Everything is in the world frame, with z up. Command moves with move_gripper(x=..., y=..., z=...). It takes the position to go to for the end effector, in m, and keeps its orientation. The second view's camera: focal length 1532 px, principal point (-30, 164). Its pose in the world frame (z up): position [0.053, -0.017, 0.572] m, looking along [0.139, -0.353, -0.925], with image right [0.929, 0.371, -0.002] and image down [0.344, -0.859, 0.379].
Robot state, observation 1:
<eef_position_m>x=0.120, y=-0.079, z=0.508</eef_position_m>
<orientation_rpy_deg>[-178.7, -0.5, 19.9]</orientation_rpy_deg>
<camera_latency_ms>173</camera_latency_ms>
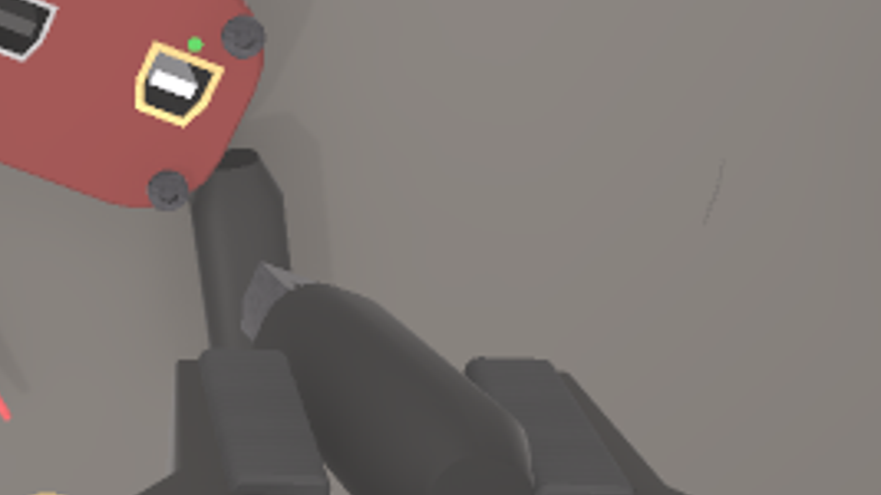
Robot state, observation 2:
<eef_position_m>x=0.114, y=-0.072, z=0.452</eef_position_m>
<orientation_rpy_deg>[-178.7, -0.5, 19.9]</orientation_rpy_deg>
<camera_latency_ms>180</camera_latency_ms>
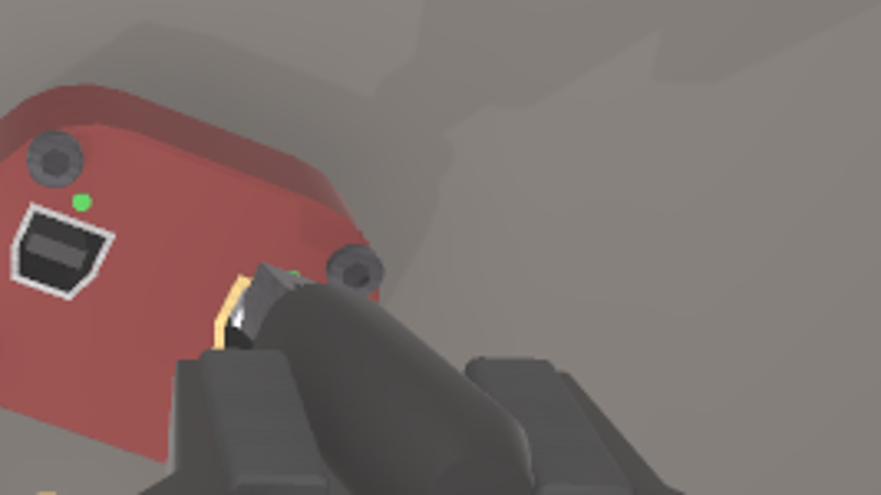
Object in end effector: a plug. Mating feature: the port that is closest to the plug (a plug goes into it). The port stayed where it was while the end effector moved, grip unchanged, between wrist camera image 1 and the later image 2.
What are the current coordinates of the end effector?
x=0.114, y=-0.072, z=0.452
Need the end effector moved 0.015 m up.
move_gripper(x=0.114, y=-0.072, z=0.467)
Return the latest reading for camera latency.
180 ms
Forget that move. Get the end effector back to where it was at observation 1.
move_gripper(x=0.120, y=-0.079, z=0.508)
